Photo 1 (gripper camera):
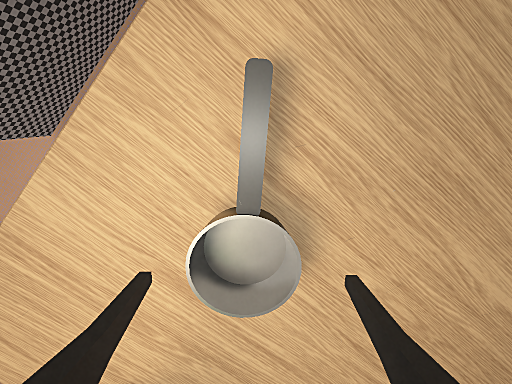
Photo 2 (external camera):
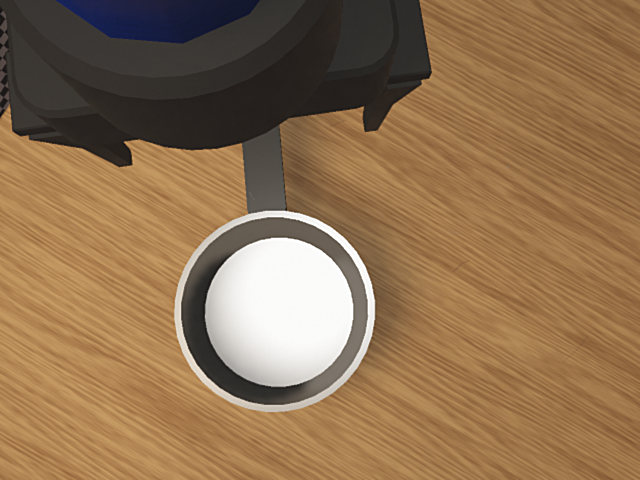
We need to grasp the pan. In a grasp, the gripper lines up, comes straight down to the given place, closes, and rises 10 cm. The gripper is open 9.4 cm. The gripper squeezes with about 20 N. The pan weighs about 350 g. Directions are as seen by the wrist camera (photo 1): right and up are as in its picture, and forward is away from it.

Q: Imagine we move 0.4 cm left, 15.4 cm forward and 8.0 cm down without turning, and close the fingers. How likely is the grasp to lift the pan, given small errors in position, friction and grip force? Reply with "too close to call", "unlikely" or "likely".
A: unlikely

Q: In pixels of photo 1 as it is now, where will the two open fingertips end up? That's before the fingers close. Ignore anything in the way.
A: [205, 305] and [293, 306]

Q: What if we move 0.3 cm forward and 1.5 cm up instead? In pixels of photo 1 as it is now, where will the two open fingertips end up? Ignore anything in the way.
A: [154, 243] and [343, 247]

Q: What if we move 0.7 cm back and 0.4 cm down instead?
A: [145, 289] and [350, 292]

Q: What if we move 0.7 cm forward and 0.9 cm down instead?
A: [157, 289] and [340, 292]

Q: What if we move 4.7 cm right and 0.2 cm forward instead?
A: [248, 274] and [436, 278]

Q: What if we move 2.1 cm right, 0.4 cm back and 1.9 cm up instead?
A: [194, 238] and [392, 242]

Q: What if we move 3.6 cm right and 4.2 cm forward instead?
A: [233, 255] and [378, 258]
